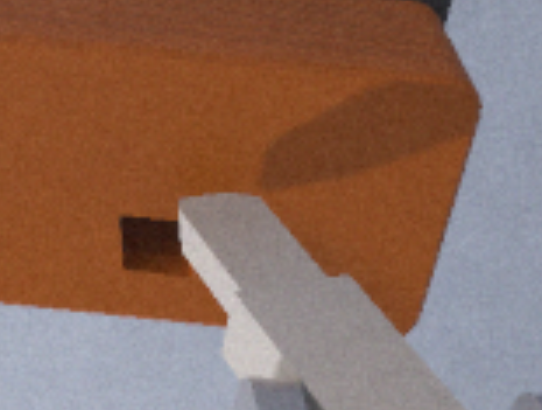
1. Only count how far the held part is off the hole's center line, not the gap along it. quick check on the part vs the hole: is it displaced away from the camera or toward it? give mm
toward the camera, 5 mm
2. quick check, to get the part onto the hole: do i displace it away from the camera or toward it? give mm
away from the camera, 5 mm
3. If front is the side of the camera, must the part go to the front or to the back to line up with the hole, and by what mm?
To the back, 5 mm.
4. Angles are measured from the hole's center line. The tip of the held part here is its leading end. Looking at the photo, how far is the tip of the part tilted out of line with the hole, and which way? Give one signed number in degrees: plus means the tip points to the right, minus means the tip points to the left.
-18°
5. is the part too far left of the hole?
no
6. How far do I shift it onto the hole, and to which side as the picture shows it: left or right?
4 mm to the left
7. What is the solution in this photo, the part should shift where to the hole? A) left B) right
A
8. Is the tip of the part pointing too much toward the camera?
Yes
